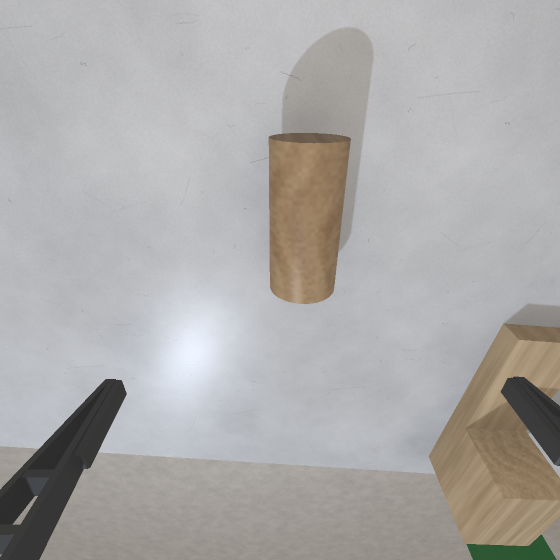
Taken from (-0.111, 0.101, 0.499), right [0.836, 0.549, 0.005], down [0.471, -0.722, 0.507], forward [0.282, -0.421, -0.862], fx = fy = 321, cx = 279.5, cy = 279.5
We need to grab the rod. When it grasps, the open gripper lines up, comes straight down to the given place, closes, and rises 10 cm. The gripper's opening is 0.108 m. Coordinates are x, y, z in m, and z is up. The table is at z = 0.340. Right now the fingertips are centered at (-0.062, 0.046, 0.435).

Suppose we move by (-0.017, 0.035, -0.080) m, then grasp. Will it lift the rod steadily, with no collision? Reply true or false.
true

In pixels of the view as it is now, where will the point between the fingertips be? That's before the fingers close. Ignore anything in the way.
(314, 180)

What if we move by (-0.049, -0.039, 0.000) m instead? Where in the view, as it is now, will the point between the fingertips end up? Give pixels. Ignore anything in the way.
(102, 399)

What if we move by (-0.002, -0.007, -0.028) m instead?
(290, 333)
